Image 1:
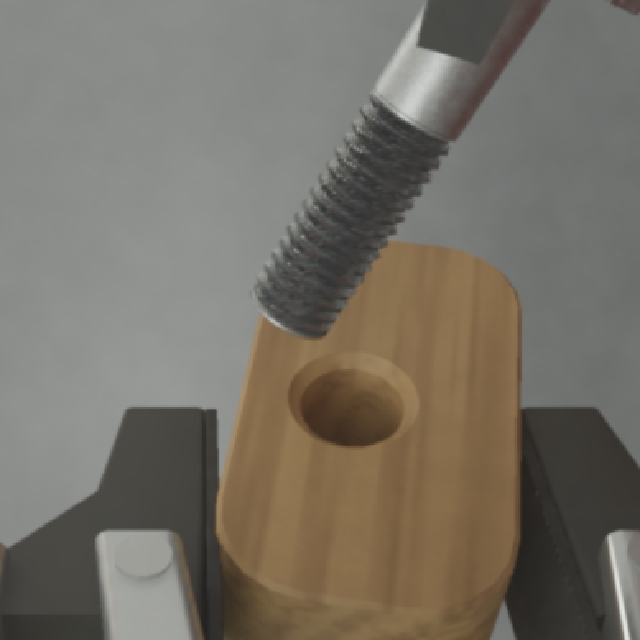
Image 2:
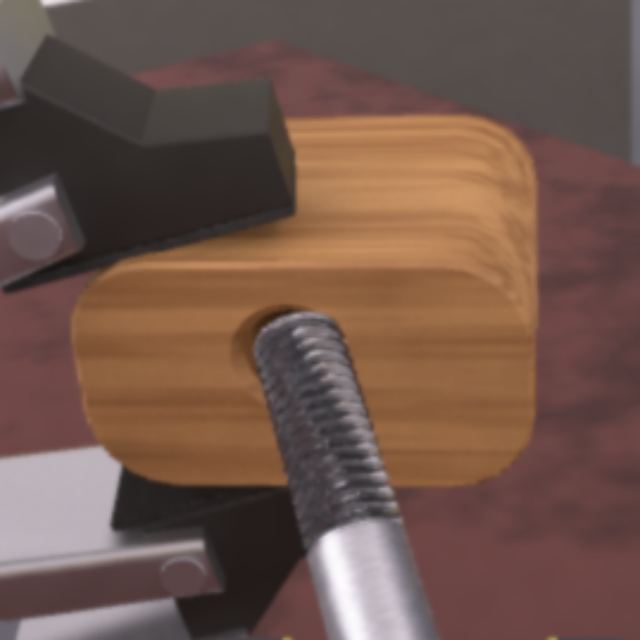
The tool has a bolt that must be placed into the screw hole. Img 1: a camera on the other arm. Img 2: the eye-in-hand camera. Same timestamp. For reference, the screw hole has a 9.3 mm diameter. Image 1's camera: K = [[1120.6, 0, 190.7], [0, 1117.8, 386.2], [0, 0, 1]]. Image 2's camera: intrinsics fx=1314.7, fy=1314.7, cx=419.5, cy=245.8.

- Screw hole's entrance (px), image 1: [352, 398]
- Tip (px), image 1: [287, 313]
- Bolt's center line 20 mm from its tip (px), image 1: [415, 113]
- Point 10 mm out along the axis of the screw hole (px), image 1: [361, 319]
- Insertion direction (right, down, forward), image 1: [0.03, 0.67, 0.75]
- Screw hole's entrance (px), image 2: [291, 359]
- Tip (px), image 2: [297, 338]
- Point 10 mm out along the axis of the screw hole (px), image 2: [271, 419]
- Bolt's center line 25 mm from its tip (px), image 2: [374, 605]
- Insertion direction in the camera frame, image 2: [0.09, -0.44, 0.90]
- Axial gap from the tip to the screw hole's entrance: 7.3 mm
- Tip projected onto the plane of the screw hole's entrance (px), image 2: [310, 298]
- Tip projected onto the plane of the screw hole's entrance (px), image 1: [285, 370]
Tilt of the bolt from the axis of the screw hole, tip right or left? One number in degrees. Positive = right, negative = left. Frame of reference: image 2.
-28.0
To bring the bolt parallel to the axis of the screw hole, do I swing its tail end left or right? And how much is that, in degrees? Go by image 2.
Left, 28.0°
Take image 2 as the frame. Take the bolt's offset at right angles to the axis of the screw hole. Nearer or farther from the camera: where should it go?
farther
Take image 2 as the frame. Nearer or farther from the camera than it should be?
nearer
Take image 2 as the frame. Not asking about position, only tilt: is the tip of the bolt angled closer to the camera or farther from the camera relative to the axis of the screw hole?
Closer
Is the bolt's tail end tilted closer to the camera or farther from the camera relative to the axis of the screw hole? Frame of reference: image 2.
Farther
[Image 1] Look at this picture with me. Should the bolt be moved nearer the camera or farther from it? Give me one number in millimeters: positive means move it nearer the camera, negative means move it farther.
+2.8 mm
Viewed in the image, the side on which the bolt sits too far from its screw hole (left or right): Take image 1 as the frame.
Left
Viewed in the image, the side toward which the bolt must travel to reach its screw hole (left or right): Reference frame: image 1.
Right
